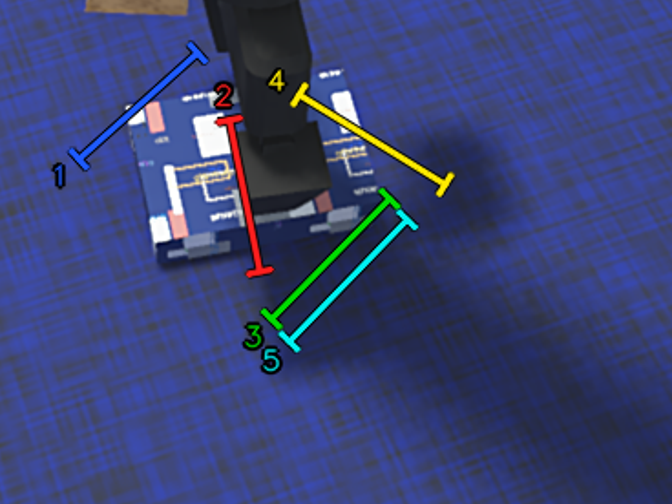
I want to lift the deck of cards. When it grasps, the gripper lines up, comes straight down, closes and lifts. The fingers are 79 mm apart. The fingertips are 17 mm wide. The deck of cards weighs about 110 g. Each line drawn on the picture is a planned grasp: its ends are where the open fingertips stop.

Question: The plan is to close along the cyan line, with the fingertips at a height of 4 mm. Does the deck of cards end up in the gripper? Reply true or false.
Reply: false
